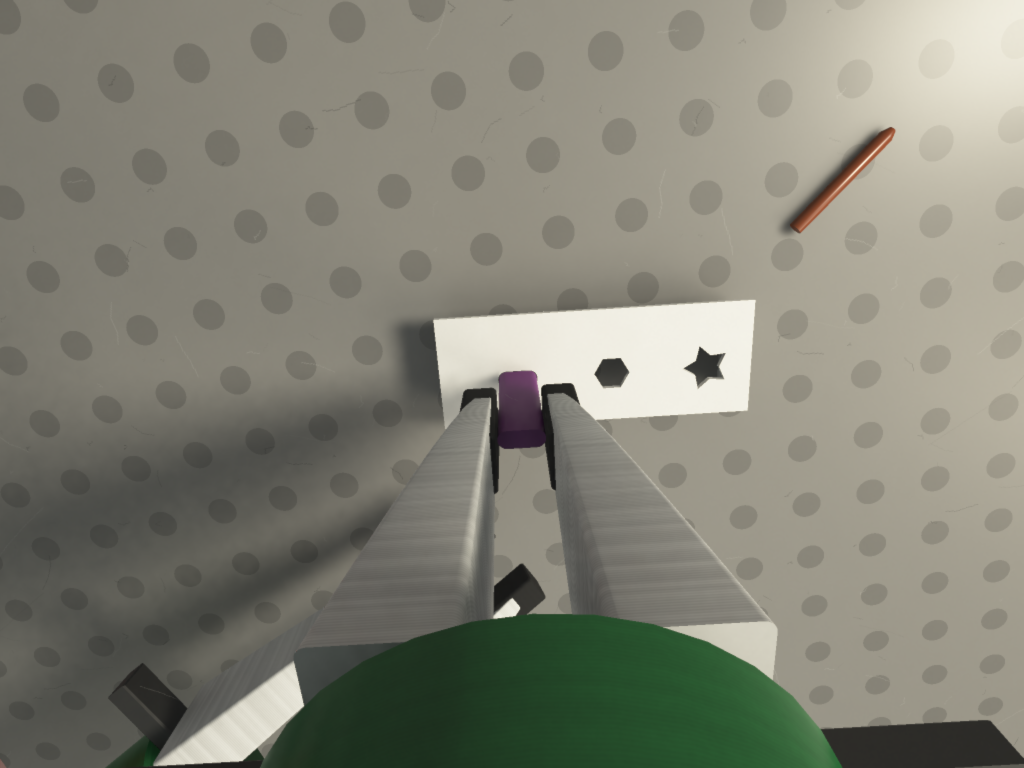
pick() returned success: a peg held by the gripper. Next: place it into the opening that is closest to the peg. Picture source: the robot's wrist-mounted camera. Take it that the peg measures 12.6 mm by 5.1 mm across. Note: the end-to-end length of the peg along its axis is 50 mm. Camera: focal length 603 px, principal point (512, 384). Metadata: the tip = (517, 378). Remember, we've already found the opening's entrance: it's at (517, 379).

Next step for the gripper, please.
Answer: It's lined up and straight, so push it straight in.
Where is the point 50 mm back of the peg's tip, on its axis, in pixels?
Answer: (521, 438)
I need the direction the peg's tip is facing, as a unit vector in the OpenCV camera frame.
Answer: [-0.01, -0.32, 0.95]
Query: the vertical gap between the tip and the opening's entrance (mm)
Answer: 0.2 mm
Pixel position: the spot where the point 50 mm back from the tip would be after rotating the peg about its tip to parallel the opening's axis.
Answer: (521, 440)
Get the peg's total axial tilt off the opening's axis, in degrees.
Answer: 0 degrees
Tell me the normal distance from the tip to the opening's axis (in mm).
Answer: 0.3 mm
